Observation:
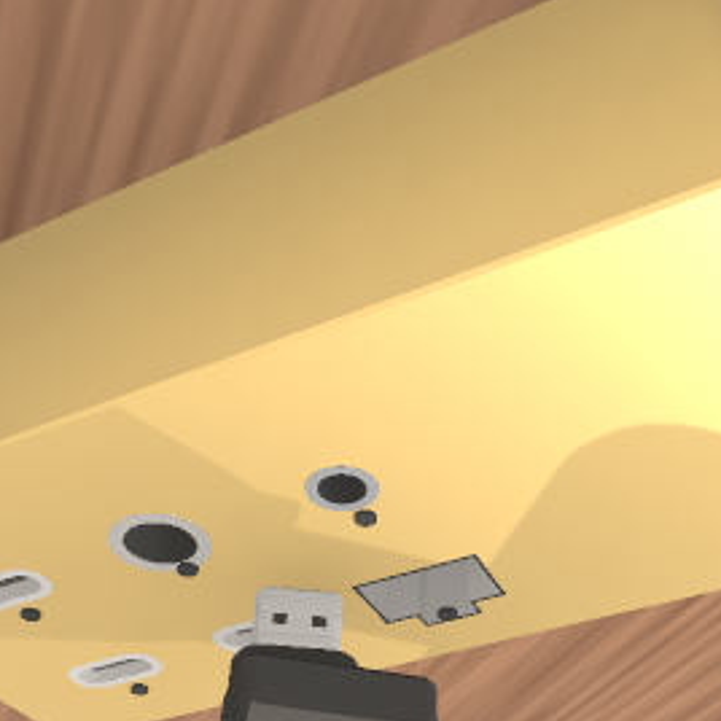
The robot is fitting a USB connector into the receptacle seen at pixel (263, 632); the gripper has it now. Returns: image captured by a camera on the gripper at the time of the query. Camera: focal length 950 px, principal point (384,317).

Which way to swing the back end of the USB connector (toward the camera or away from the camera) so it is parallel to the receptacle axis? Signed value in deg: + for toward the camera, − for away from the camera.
0
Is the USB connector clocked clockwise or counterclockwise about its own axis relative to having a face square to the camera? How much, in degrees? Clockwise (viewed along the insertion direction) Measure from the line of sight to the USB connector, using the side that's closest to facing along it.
4° clockwise
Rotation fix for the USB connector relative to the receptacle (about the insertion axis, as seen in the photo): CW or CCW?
CCW
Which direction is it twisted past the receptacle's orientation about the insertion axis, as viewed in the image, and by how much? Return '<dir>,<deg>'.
clockwise,36
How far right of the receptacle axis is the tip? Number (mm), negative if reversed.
3.3
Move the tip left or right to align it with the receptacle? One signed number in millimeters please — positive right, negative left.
-3.3
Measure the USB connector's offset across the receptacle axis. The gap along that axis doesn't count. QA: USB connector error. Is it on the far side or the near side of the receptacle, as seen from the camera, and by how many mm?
Near side, 8.0 mm
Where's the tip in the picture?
(300,594)
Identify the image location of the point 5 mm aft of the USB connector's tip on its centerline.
(296,643)
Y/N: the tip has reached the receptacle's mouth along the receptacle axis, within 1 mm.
yes
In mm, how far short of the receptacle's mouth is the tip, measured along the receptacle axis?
0.1 mm
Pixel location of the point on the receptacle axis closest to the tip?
(263,634)
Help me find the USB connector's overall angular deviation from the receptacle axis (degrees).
0
